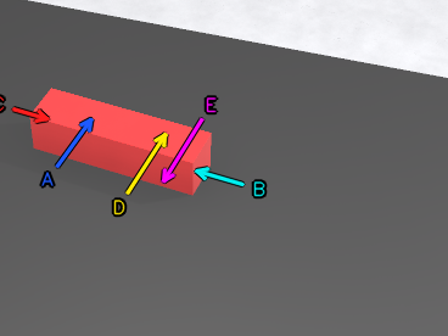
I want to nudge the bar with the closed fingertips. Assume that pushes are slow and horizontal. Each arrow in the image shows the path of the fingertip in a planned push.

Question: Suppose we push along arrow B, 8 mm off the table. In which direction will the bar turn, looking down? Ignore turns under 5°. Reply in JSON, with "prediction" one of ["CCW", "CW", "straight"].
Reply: {"prediction": "straight"}
